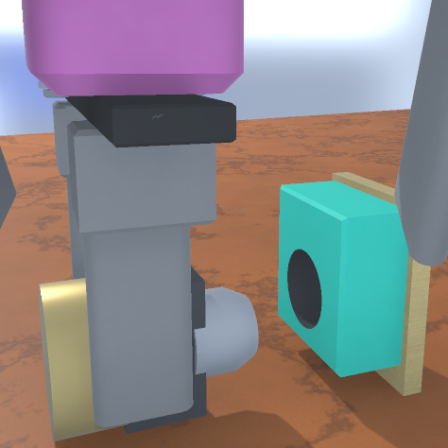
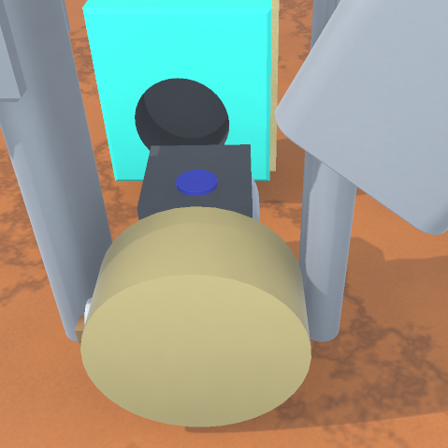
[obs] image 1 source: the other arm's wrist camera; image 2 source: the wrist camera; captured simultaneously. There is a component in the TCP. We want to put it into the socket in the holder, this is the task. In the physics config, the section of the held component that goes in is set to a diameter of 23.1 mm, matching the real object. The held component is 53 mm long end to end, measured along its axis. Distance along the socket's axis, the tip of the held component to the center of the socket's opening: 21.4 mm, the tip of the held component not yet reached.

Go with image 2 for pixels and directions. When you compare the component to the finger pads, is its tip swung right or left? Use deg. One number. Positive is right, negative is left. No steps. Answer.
-1.8

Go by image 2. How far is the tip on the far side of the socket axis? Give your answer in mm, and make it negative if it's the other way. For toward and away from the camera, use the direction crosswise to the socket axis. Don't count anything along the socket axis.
3.0

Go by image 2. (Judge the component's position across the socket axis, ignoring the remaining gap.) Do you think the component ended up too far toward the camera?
No

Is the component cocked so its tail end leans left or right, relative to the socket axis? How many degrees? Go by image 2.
right, 1.7°

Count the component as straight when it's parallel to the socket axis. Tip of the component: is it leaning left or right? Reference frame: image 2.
Left.
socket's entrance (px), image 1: [303, 288]
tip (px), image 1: [246, 325]
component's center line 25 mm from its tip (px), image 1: [158, 340]
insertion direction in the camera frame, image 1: [0.93, -0.07, 0.36]
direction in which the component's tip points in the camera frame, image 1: [0.92, -0.08, 0.38]
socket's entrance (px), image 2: [182, 123]
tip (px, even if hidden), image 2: [209, 185]
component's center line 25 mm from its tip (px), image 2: [204, 252]
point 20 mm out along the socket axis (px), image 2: [173, 164]
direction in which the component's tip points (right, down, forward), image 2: [-0.03, -0.65, 0.76]
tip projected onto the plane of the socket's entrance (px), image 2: [214, 140]
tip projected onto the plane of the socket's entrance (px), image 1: [314, 314]
